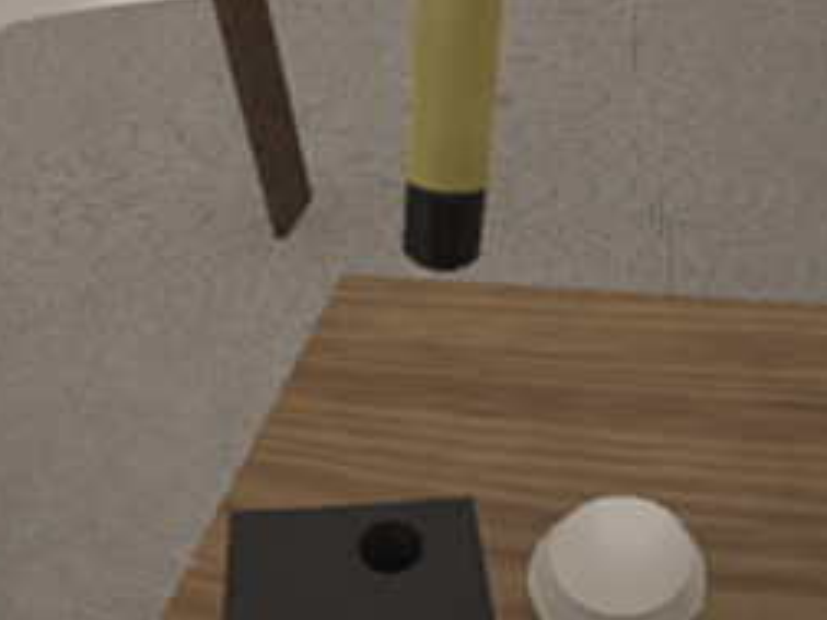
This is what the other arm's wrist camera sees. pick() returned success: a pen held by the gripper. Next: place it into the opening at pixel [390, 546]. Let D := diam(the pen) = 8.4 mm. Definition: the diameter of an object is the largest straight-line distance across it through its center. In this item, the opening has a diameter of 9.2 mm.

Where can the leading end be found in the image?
(440, 258)
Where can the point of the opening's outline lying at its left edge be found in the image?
(357, 545)
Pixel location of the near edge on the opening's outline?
(389, 574)
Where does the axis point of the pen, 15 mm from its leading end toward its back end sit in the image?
(451, 124)
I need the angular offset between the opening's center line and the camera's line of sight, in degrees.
34.7
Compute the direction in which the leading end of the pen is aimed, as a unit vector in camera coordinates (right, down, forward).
[-0.01, 0.88, 0.48]
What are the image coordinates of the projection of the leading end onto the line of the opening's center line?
(389, 294)
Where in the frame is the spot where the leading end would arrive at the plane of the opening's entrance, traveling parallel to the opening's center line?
(429, 510)
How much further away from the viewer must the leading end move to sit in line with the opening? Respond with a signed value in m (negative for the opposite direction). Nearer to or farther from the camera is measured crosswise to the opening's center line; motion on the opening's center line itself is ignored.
-0.0065
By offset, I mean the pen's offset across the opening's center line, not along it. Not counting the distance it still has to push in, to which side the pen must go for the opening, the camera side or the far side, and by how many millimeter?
To the camera side, 6.5 mm.
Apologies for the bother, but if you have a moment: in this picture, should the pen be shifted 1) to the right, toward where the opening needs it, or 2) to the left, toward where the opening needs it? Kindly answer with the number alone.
2
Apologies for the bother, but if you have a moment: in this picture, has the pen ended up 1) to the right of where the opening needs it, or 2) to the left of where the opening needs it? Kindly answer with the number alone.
1
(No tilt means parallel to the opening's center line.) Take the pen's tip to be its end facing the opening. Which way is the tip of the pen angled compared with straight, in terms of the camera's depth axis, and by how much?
Toward the camera, 8.4°
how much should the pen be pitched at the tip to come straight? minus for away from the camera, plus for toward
-8.4°
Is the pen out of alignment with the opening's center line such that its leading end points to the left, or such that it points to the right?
Left
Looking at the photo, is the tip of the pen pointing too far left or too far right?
It's pointing too far left.
